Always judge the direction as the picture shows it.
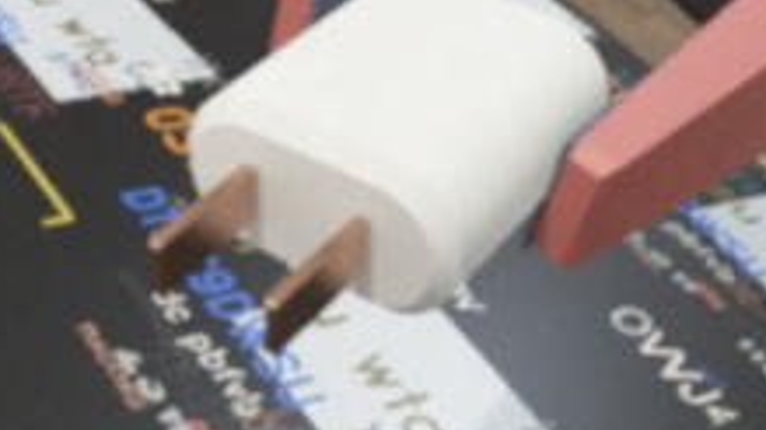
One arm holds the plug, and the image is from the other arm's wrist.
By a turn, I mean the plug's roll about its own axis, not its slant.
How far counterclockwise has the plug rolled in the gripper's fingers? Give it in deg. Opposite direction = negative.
9

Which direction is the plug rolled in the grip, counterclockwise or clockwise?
Counterclockwise
